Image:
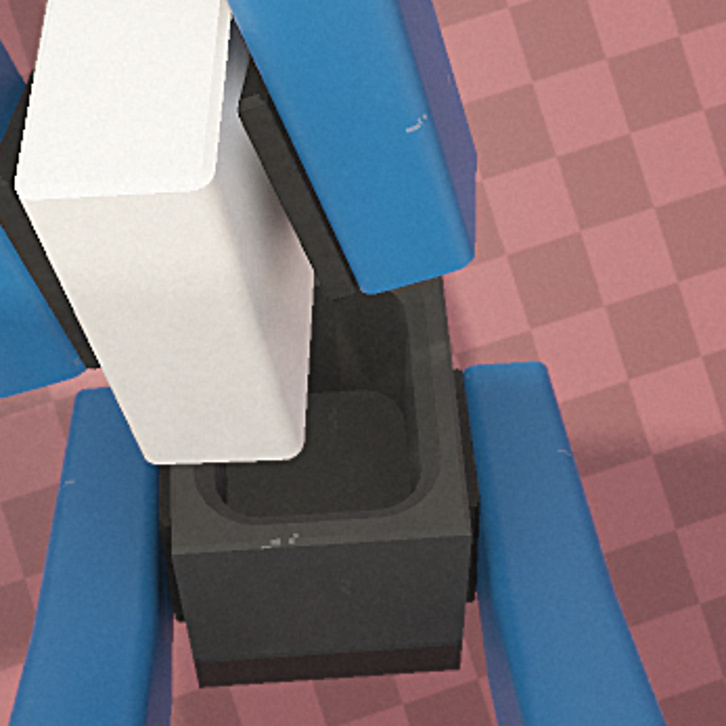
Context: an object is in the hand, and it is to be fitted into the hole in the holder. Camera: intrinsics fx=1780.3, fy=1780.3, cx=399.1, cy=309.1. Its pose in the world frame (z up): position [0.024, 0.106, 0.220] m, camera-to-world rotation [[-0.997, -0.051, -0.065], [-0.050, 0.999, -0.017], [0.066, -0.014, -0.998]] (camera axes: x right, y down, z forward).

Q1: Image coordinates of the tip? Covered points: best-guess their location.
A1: x=232, y=363

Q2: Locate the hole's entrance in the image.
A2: x=312, y=385

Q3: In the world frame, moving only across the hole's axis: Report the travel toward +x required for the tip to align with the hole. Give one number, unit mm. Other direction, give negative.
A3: -4.7

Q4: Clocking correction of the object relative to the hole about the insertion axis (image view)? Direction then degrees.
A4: CCW 6 deg

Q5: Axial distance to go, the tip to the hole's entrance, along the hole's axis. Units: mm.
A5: 12.0 mm

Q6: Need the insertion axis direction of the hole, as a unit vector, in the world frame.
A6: [-0.07, 0.56, -0.83]

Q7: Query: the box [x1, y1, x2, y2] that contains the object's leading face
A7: [152, 271, 307, 461]

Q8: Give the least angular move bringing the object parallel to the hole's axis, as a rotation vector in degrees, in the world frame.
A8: [1, -6, -4]

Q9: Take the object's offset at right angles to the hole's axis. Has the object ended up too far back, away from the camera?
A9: No

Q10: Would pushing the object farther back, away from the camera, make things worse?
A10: No

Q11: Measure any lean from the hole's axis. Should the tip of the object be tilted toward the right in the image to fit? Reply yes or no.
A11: no

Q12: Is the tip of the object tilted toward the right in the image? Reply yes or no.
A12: yes

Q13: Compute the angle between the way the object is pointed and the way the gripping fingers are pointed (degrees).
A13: 24

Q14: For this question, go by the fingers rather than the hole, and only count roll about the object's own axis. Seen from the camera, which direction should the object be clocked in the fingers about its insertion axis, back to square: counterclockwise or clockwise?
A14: counterclockwise

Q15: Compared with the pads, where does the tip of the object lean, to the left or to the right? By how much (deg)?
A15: 13° left

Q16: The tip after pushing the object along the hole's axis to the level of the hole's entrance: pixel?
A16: x=244, y=457

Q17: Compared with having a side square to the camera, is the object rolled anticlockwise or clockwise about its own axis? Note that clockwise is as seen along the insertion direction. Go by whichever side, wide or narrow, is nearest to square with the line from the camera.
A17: Clockwise
